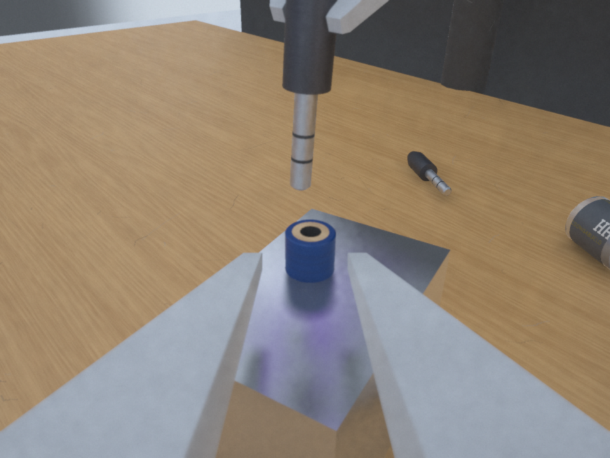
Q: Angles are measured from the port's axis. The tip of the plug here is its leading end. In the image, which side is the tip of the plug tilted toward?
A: Left

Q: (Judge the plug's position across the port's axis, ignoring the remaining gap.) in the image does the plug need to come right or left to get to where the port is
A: right

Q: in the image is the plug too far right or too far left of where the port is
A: too far left

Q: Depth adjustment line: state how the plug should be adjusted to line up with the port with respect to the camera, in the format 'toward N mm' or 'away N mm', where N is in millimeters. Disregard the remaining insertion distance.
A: toward 3 mm

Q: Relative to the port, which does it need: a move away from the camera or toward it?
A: toward
